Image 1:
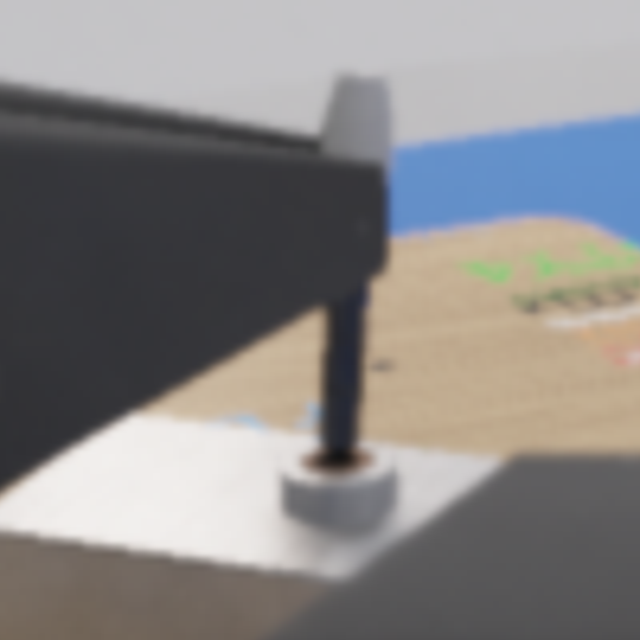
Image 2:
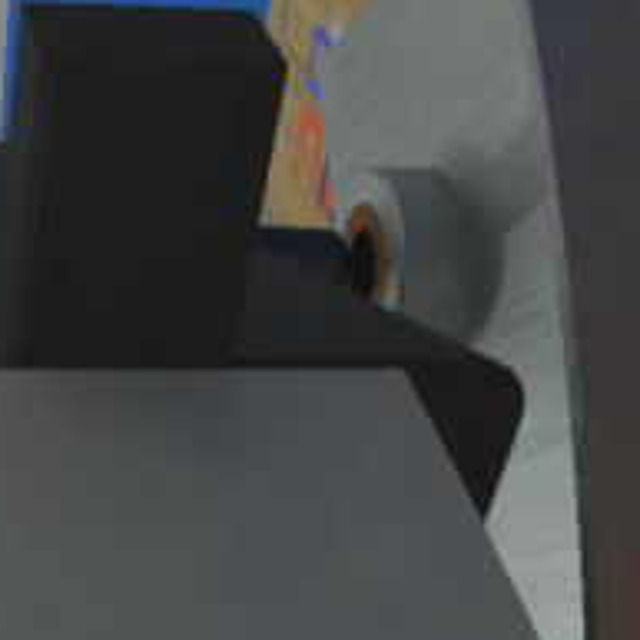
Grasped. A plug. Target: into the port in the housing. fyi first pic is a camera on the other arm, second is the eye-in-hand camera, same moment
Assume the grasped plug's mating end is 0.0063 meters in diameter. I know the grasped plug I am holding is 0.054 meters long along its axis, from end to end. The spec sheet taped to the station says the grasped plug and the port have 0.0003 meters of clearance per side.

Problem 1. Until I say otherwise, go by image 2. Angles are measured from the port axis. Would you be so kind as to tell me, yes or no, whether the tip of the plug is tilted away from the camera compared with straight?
No
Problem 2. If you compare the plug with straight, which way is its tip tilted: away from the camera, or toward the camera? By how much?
Toward the camera, 6 degrees
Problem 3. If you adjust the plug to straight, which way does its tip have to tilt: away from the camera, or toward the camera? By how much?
Away from the camera, 6 degrees
